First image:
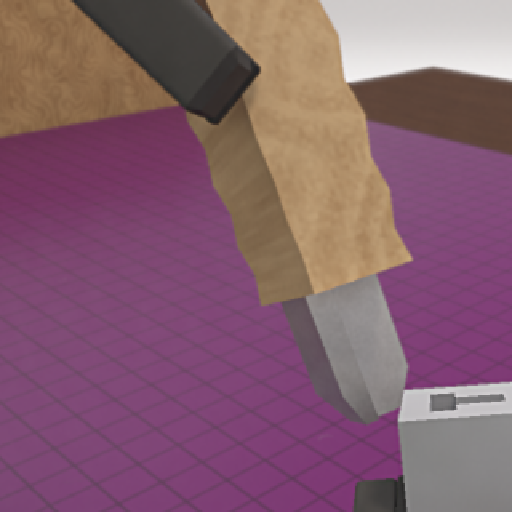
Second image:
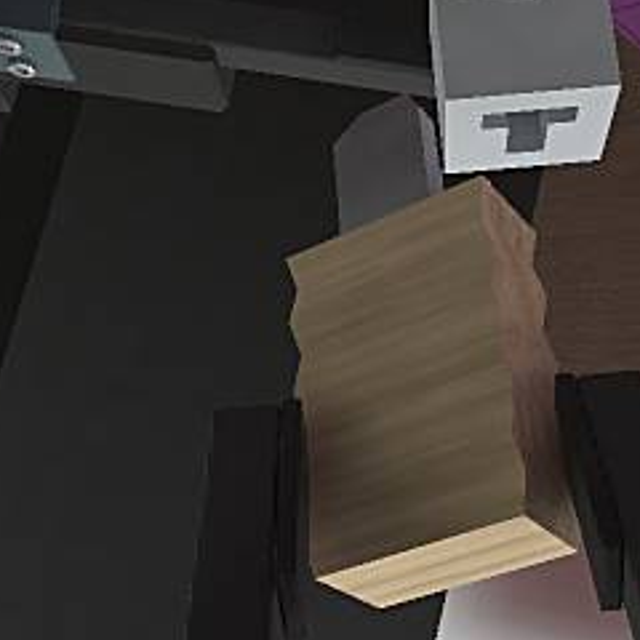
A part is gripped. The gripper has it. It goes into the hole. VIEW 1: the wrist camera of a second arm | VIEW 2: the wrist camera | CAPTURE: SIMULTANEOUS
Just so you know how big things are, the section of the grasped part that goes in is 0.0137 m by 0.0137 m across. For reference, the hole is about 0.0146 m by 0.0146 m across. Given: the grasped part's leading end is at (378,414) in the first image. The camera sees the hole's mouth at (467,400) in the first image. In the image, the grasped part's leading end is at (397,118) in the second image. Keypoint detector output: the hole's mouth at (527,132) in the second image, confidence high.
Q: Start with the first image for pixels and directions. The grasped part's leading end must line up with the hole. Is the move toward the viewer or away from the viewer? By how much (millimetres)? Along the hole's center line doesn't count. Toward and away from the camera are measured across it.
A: away, 19.6 mm
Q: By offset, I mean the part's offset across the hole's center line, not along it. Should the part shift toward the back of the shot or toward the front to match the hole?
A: Toward the back
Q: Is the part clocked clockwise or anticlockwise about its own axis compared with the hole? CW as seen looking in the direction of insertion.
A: anticlockwise
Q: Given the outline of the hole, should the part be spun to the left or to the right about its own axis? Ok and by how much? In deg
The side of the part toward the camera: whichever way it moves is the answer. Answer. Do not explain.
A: left, 28.1°
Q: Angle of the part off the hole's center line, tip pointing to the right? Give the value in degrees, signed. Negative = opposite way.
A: 13.6
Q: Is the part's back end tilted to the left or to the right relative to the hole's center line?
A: left
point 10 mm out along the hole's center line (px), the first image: (463,348)
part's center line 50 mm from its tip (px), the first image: (263,101)
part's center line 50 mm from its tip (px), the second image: (431,429)
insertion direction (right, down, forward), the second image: [-0.09, -0.96, 0.25]
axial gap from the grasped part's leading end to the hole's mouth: 3.4 mm
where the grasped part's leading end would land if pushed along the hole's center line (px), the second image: (394,96)
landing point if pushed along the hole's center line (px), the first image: (380,433)
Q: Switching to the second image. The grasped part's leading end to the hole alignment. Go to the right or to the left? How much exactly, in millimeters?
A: right, 19.0 mm
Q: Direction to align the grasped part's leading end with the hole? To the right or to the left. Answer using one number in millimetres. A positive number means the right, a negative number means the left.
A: 19.0
